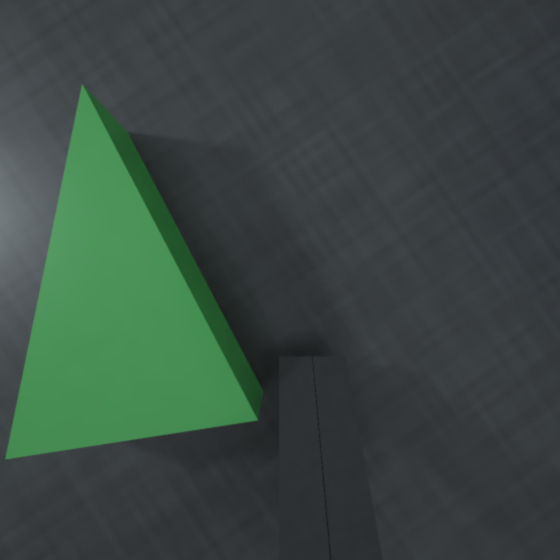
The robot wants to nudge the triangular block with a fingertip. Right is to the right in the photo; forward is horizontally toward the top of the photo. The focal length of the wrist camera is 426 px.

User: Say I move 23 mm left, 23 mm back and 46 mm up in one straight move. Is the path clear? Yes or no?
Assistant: No
